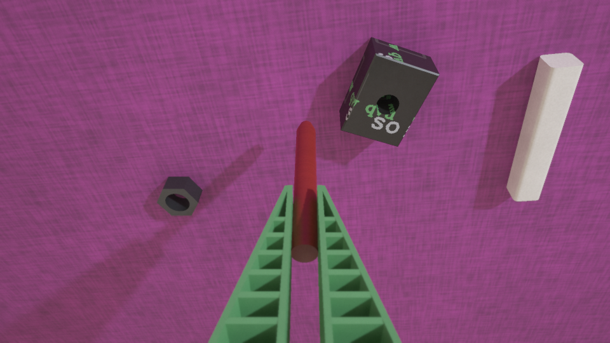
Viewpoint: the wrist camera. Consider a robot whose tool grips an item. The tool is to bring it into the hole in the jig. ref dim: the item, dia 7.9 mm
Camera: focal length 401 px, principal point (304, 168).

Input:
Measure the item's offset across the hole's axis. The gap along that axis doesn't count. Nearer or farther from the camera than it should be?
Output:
farther

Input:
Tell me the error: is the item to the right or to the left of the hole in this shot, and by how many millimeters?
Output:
To the left, 34.3 millimeters

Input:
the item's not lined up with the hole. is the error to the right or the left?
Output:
to the left

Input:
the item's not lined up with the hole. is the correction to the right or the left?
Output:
to the right
